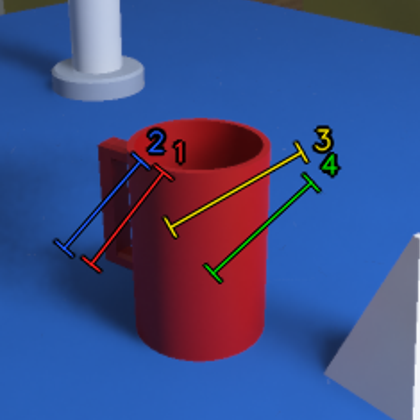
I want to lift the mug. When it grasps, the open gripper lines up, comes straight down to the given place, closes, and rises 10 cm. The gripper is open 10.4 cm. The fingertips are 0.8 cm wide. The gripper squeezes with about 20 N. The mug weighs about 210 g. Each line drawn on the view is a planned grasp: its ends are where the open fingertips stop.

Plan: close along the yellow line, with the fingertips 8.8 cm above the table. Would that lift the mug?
No.
